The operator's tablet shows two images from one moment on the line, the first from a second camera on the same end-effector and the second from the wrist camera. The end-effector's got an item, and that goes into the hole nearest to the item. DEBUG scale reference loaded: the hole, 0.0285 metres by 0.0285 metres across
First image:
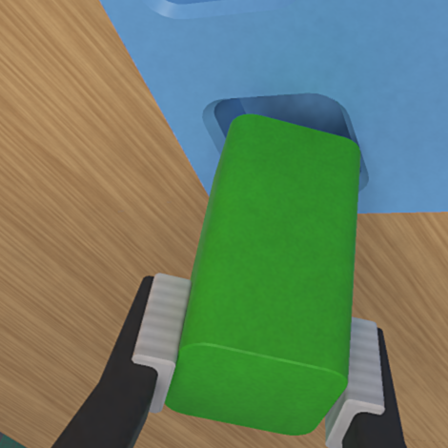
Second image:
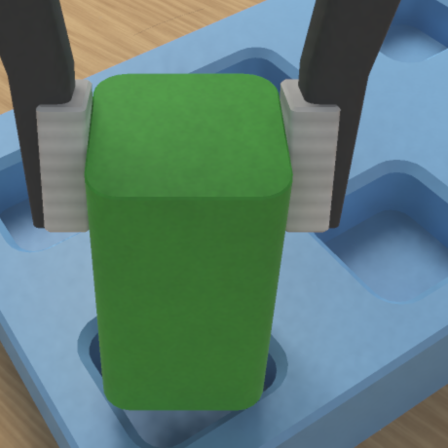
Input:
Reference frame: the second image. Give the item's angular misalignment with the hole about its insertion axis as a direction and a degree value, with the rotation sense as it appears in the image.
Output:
clockwise 31 deg
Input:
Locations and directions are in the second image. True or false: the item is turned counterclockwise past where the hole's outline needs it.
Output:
False
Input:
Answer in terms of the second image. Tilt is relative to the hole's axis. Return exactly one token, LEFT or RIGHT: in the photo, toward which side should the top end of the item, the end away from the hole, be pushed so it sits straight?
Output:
LEFT
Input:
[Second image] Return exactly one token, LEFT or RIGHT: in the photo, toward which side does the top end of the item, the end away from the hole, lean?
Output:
RIGHT
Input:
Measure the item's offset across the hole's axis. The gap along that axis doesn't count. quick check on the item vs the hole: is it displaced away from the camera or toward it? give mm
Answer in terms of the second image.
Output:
toward the camera, 0.8 mm
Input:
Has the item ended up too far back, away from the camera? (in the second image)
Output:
No
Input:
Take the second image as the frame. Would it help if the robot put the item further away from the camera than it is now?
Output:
Yes
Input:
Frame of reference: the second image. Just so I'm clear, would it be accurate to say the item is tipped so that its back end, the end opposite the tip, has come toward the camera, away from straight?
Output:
No
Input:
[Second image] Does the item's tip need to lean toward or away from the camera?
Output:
It needs to lean away from the camera.
